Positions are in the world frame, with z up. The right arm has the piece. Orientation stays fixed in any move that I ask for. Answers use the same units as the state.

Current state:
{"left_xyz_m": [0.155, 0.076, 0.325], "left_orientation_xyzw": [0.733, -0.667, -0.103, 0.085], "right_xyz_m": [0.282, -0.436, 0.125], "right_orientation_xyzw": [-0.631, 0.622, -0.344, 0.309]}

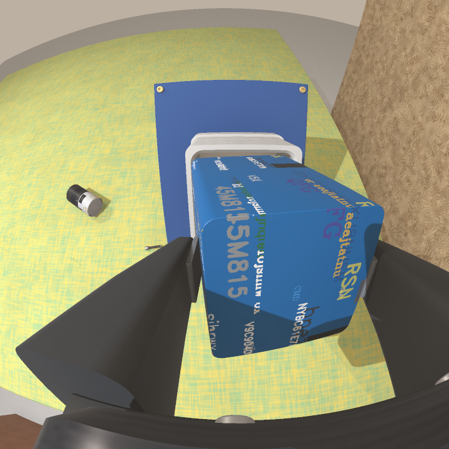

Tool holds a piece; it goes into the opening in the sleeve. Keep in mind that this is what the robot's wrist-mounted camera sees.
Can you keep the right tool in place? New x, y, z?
[0.282, -0.436, 0.125]
